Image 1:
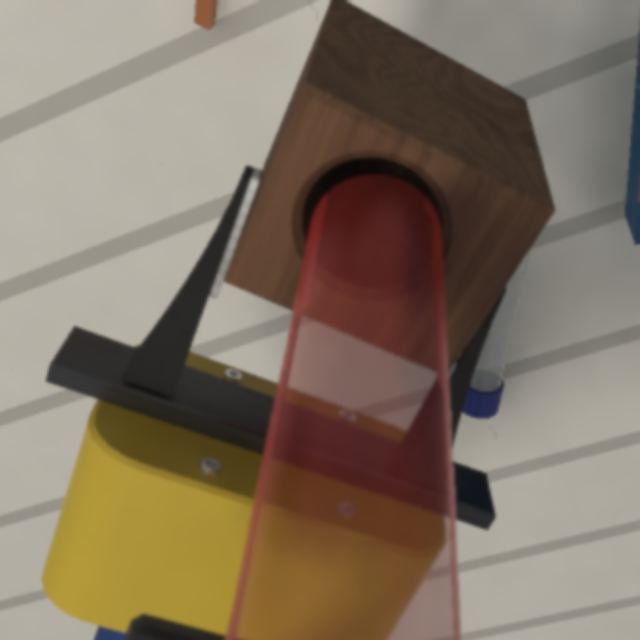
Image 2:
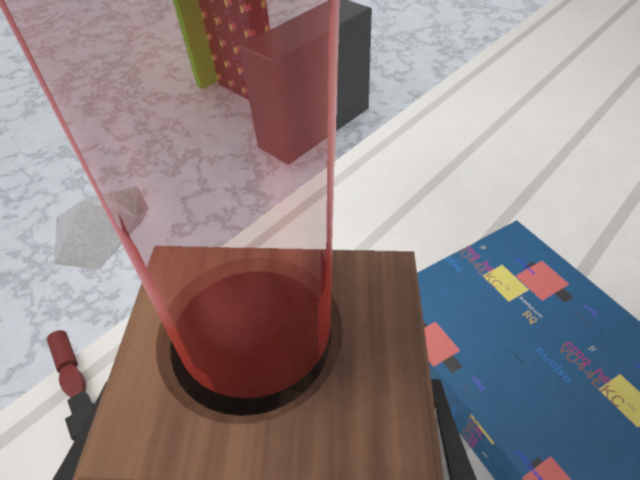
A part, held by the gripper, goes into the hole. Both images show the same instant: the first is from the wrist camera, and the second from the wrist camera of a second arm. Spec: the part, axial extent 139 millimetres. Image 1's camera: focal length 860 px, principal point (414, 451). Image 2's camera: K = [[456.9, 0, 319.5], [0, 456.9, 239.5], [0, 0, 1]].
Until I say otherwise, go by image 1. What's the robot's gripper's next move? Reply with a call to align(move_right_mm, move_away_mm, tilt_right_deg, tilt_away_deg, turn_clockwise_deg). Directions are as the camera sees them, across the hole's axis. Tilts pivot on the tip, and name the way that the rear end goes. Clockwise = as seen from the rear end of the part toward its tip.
align(-0.9, -0.4, 0, 0, 0)
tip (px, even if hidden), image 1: (376, 235)
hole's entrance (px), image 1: (372, 230)
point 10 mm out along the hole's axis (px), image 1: (369, 253)
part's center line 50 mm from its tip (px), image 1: (365, 377)
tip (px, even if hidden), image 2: (254, 325)
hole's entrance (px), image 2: (250, 329)
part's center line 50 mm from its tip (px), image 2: (197, 61)
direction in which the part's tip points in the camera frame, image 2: [0.00, 0.65, 0.76]
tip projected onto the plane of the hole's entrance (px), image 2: (255, 330)
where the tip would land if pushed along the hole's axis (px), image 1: (376, 232)
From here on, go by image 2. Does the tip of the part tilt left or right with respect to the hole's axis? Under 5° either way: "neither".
neither
